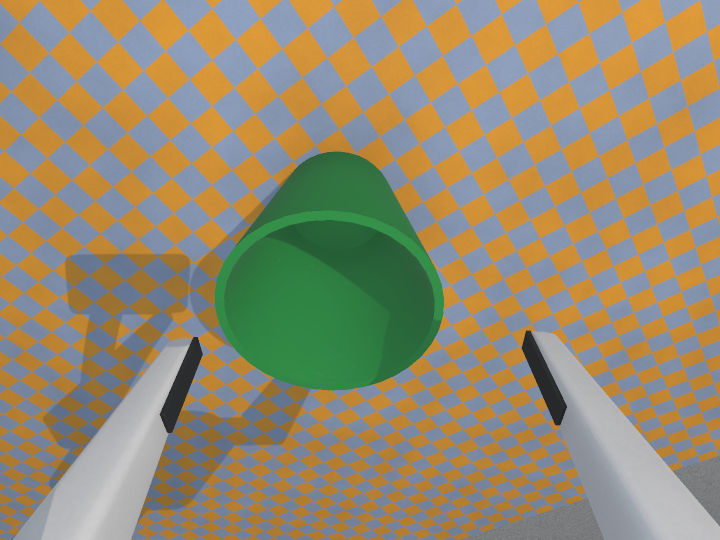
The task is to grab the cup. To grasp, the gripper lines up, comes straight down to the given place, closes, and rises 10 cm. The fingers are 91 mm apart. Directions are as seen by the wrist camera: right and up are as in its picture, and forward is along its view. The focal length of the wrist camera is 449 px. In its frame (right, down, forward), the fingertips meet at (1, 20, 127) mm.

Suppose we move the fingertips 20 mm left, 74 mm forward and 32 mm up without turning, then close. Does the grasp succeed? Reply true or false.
false

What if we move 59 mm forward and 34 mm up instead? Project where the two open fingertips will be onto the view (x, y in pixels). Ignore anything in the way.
(251, 239) and (471, 235)

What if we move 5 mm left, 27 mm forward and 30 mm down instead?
(215, 420) and (481, 415)

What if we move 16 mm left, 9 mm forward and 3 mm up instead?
(159, 330) and (460, 324)

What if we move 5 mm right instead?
(219, 345) and (542, 339)
